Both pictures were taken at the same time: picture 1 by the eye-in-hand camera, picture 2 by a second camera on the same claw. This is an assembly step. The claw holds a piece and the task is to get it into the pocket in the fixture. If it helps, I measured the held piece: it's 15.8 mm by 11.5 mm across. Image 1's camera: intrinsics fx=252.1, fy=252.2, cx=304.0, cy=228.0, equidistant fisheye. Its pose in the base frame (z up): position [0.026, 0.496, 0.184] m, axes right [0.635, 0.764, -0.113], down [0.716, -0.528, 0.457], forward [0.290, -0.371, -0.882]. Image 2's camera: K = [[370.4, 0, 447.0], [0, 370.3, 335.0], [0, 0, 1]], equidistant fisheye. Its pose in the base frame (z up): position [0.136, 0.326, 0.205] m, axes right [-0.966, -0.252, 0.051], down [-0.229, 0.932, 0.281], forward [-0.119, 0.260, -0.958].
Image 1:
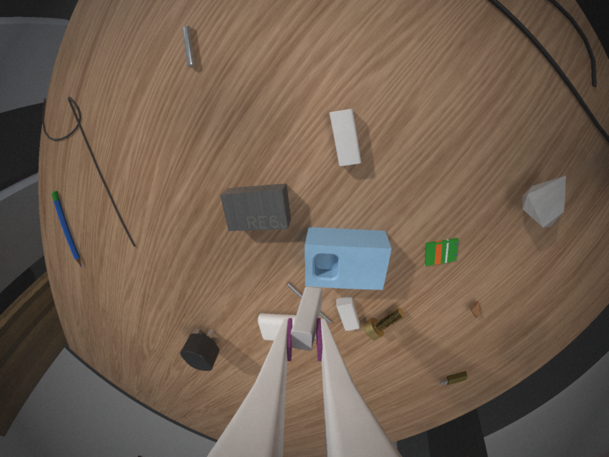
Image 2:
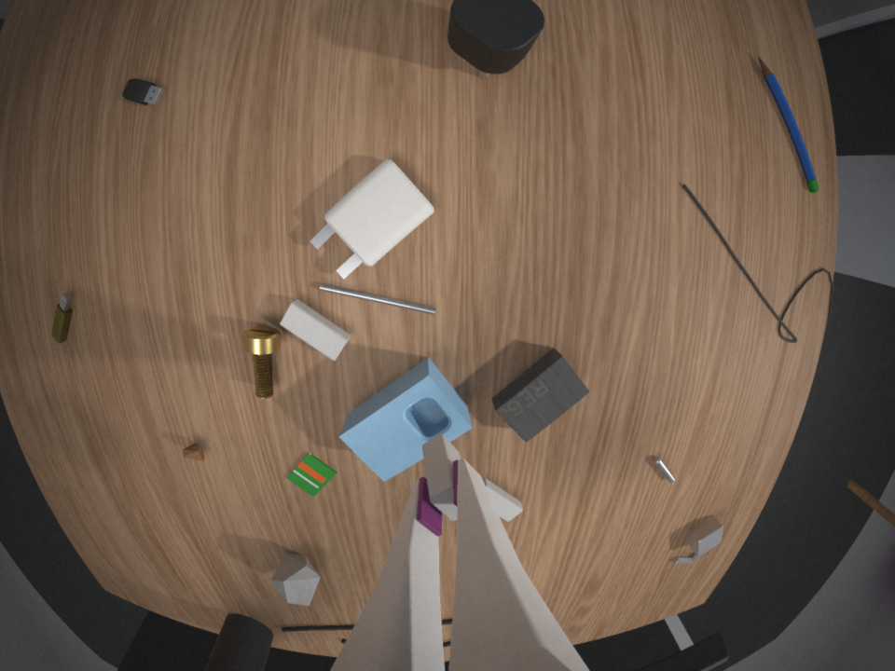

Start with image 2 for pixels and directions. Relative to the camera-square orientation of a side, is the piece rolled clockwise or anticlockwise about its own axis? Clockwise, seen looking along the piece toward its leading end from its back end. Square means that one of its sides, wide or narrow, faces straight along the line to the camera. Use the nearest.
anticlockwise

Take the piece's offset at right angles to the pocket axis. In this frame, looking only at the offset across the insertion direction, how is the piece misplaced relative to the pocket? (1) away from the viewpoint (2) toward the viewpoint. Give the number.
2

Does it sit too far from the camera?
No.

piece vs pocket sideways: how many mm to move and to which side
6.3 mm, left

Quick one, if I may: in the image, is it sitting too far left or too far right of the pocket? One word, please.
right

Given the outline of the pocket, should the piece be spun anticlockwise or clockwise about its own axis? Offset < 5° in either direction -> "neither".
neither

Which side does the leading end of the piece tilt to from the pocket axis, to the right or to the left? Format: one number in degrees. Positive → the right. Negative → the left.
-5
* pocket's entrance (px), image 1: (326, 267)
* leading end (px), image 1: (313, 296)
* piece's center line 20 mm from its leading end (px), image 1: (307, 318)
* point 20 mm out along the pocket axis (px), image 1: (325, 284)
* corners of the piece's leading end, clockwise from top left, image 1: (304, 286), (322, 288), (321, 306), (304, 304)
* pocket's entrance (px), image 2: (427, 419)
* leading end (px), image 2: (440, 450)
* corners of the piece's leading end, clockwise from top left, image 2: (420, 445), (440, 431), (460, 454), (441, 467)
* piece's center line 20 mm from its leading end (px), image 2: (446, 475)
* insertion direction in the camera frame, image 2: [-0.05, -0.28, 0.96]
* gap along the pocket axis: 34.7 mm
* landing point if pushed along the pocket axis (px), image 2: (438, 414)
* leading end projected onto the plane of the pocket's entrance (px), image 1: (317, 265)
